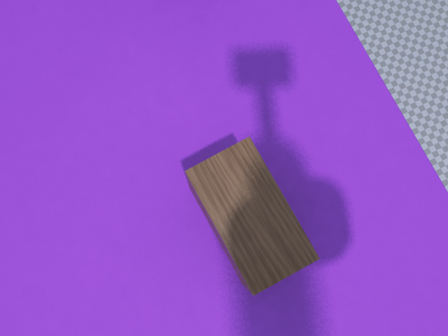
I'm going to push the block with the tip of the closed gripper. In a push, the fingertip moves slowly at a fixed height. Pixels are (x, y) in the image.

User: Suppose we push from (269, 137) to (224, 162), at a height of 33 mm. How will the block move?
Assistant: It slides, and turns counterclockwise by about 25° (seen from above).
